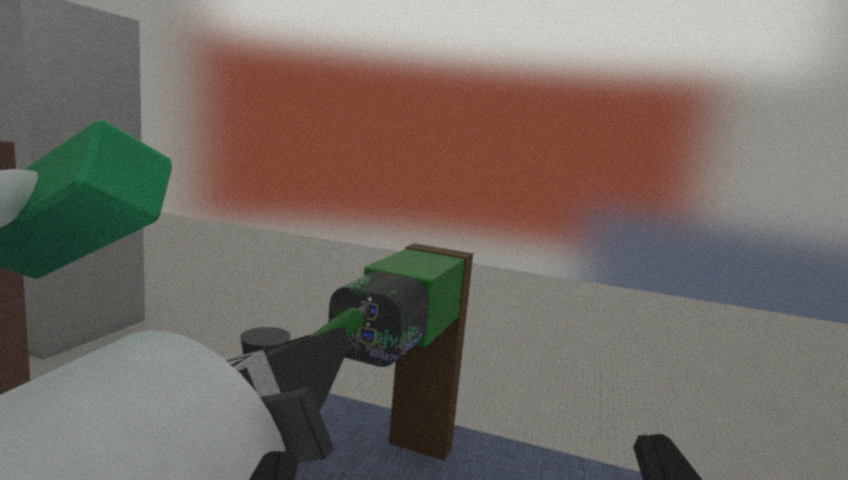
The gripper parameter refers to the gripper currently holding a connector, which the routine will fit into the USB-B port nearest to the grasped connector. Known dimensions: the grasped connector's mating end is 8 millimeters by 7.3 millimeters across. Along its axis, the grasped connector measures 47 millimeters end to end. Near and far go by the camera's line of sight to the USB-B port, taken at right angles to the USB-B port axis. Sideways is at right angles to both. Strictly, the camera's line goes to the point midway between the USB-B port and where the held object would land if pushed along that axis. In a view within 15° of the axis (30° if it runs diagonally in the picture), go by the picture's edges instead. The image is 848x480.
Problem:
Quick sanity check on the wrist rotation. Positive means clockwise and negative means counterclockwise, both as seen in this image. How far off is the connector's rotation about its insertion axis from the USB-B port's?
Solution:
-28.8°
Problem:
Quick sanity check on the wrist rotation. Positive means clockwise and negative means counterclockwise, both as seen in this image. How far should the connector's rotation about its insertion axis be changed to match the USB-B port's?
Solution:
28.8°
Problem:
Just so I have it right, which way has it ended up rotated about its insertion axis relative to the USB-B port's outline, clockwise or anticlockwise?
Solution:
Anticlockwise
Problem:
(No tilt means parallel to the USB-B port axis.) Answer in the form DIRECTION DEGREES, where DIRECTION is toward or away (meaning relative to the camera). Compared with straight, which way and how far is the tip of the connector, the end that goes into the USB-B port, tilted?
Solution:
toward 2.9
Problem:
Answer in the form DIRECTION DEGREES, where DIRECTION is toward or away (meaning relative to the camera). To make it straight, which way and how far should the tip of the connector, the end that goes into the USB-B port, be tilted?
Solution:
away 2.9
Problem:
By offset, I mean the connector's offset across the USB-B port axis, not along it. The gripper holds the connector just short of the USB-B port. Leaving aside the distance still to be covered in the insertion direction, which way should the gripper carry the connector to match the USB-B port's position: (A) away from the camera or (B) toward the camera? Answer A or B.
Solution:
A
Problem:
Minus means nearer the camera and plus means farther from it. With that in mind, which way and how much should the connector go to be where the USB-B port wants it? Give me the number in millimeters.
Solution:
+3.1 mm
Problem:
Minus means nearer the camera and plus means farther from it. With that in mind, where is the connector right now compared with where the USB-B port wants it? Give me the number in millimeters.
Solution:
-3.1 mm
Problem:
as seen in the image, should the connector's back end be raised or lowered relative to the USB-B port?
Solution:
it should be raised.
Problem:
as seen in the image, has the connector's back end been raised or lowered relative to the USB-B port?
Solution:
it's been lowered.
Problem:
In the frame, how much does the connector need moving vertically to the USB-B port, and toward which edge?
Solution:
1.8 mm, toward the bottom edge
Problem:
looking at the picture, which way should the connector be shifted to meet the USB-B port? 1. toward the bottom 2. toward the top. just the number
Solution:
1
